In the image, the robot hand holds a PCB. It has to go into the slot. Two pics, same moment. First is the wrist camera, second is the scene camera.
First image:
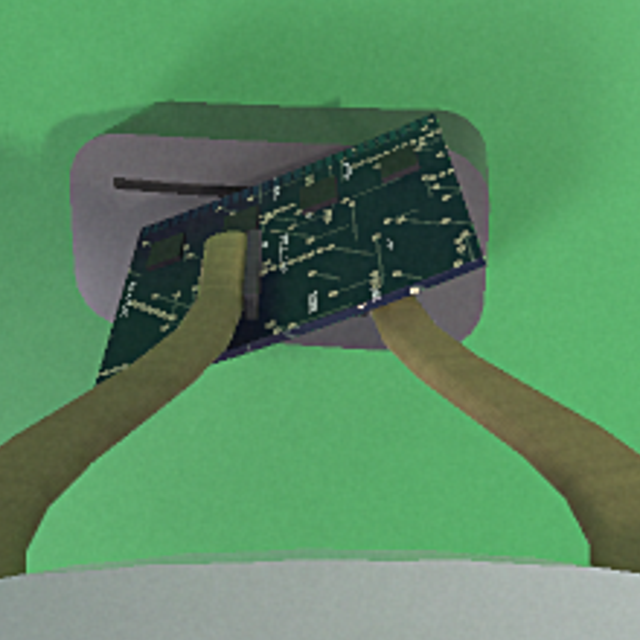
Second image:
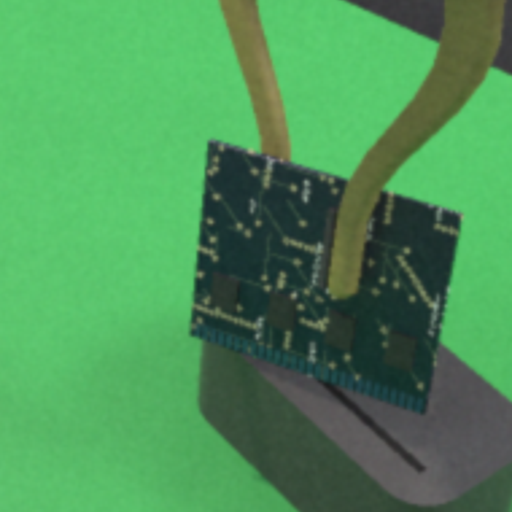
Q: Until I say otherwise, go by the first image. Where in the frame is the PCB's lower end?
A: (285, 177)

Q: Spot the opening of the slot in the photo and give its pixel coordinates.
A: (262, 193)

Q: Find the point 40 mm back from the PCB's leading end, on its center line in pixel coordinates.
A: (282, 306)

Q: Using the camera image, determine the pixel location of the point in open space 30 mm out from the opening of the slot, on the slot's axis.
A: (219, 250)

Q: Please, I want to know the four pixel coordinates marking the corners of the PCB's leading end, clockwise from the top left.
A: (145, 225), (429, 114), (432, 121), (149, 232)

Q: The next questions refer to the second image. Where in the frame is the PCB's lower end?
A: (305, 373)

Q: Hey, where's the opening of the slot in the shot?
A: (333, 390)

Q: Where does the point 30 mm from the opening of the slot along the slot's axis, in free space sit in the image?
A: (349, 290)

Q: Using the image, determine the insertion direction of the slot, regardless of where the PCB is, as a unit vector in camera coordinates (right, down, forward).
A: [-0.13, 0.73, 0.67]

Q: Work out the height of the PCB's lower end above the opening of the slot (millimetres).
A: 3.7 mm

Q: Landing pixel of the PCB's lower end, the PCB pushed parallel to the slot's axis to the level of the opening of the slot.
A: (303, 385)

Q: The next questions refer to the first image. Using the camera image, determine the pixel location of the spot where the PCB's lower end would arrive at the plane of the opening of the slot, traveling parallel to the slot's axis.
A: (289, 171)

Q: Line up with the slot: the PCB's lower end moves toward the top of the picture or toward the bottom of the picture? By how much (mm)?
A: Down, 4.6 mm

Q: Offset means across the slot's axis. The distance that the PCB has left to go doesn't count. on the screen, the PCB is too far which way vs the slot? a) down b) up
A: b

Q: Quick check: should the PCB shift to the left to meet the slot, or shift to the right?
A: It should shift to the left.

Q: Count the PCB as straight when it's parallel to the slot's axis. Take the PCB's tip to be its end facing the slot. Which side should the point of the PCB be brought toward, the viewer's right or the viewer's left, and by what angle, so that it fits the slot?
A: The viewer's right, 11°

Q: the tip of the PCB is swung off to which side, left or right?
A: left

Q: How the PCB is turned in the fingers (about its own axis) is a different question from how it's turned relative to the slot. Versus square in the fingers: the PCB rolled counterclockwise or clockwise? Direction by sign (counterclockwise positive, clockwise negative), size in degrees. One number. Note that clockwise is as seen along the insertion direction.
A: 23

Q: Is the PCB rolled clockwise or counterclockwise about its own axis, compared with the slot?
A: Counterclockwise

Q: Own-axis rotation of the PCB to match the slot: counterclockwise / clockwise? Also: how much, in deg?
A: Clockwise, 23 deg

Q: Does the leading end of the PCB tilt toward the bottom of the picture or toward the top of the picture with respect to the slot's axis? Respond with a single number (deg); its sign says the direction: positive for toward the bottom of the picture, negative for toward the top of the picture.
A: -11

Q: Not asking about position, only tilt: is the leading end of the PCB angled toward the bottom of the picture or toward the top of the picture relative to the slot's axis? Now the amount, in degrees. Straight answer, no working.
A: Up, 11 deg

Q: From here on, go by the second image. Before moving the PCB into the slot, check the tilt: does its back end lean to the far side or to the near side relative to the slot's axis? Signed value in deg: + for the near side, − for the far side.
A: -15

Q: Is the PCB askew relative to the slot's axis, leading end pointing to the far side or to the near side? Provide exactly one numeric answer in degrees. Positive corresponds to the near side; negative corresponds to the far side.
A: 15
